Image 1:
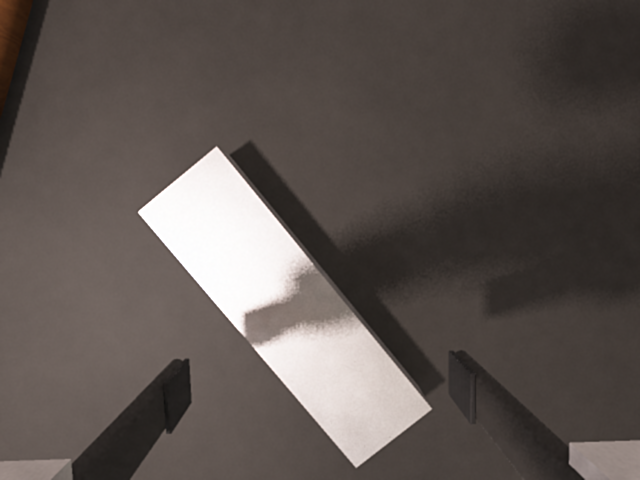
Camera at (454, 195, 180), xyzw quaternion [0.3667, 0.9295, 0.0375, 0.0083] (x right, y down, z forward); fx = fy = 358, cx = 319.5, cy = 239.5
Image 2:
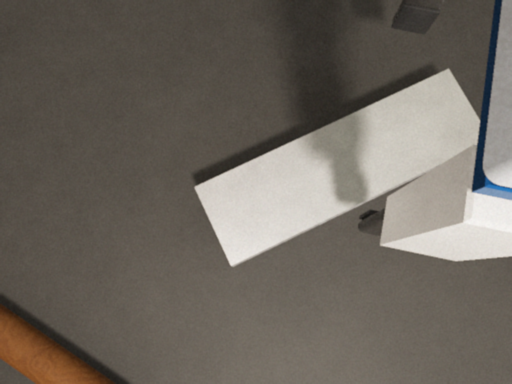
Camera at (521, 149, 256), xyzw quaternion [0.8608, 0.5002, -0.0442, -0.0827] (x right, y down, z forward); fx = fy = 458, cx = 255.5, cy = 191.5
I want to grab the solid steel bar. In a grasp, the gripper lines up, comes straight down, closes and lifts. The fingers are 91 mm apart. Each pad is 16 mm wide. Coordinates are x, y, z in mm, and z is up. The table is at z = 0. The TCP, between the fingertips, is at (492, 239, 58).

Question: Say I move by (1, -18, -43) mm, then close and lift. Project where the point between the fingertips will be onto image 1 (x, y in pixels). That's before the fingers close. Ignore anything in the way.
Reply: (291, 310)

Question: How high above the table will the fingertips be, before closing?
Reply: 15 mm

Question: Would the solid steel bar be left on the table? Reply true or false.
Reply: true

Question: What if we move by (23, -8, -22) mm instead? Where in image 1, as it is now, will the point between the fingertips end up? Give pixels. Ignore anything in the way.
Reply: (264, 374)

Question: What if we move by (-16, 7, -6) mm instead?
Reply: (363, 354)

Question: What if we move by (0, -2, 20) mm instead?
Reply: (317, 402)

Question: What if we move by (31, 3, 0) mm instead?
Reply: (263, 440)

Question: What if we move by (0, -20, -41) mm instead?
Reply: (289, 306)

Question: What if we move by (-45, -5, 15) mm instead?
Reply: (418, 289)

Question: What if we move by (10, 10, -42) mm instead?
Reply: (318, 364)

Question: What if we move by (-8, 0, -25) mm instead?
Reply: (332, 337)
